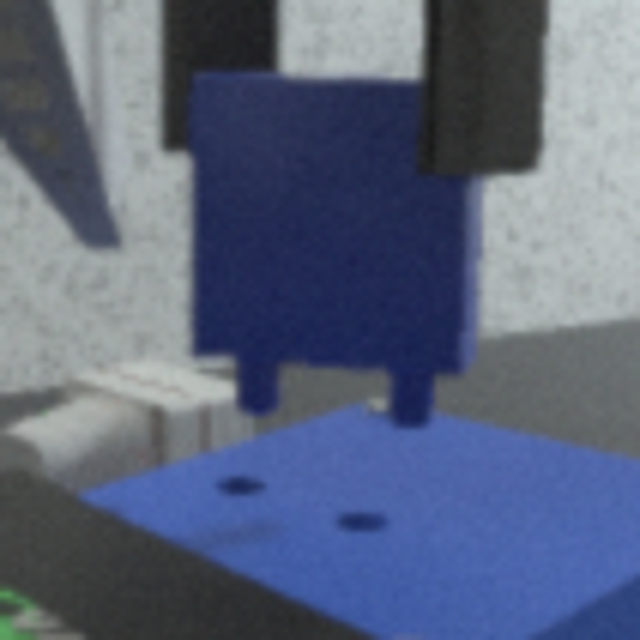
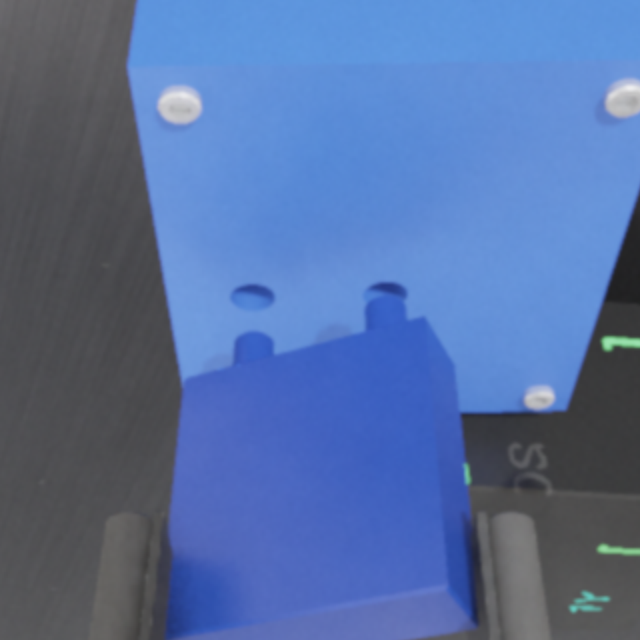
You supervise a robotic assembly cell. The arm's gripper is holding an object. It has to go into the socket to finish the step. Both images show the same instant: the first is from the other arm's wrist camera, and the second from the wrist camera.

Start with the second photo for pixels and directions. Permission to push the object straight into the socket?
Not yet. Turn the object 24° clockwise, as seen from its back end. Move the object 6.7 mm away from the viewer. Then push it straight in.

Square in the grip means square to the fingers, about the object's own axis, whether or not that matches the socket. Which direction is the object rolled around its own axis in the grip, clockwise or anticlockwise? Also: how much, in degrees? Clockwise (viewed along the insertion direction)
24° anticlockwise
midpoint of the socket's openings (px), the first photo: (298, 503)
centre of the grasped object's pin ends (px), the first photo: (332, 417)
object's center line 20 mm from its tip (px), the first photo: (336, 257)
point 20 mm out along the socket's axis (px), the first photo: (301, 343)
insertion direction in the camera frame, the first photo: [-0.02, 0.97, 0.23]
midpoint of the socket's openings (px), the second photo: (319, 296)
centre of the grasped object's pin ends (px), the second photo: (318, 323)
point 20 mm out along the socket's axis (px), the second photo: (322, 417)
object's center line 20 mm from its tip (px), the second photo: (318, 455)
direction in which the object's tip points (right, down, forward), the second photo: [0.00, -0.72, 0.70]
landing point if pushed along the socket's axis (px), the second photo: (317, 268)
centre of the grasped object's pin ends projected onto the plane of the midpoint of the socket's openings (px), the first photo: (330, 490)

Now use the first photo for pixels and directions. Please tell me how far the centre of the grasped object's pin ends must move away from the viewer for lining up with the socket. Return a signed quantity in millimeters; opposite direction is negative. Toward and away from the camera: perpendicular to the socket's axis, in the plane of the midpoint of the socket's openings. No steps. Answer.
-5.4

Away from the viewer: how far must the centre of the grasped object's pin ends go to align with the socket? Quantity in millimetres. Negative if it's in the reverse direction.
-5.4

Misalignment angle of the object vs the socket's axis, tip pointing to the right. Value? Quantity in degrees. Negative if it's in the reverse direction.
0
